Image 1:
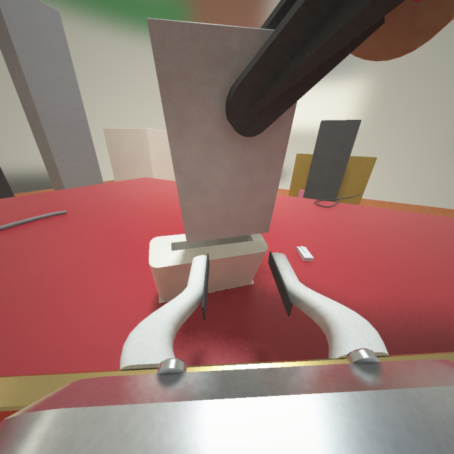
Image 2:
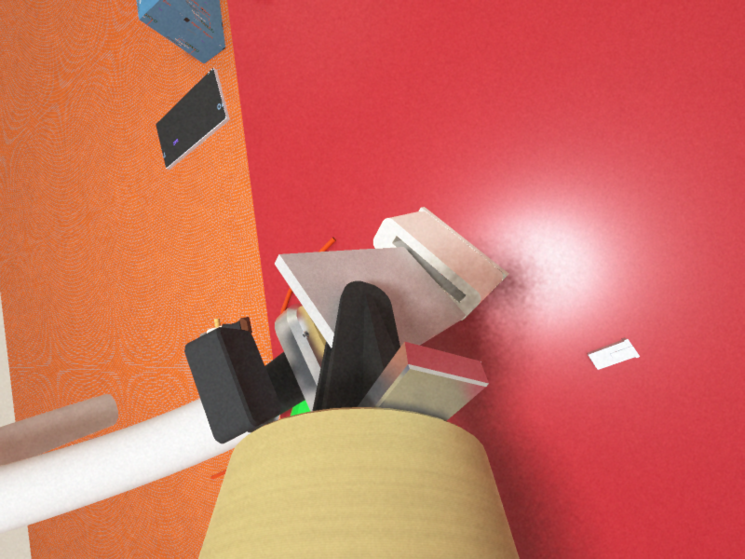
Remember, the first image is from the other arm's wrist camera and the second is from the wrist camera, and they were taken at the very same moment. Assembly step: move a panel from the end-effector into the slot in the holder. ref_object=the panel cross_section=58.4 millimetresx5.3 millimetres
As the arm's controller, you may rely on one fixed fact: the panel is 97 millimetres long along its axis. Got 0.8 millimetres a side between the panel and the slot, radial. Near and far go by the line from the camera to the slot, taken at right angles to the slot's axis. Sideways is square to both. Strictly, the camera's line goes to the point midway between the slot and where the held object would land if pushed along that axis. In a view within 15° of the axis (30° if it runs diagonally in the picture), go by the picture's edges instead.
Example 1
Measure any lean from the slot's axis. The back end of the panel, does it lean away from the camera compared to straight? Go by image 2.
No
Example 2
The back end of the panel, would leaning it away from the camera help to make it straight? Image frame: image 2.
Yes
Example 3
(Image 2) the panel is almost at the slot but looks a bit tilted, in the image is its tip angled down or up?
its tip is angled down.
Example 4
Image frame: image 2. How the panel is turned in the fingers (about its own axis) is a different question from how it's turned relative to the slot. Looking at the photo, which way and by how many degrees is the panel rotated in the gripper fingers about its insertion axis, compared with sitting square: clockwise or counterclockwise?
clockwise, 7.3°
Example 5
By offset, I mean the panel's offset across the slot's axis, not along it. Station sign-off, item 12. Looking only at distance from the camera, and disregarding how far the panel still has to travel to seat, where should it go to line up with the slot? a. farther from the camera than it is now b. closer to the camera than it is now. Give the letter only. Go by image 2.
a
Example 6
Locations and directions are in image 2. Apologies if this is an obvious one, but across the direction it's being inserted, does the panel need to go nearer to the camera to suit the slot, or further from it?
further
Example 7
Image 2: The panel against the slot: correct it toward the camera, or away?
away
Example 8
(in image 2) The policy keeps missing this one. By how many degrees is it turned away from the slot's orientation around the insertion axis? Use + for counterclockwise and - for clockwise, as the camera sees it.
-4.3°
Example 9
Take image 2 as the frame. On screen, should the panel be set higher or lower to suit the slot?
higher
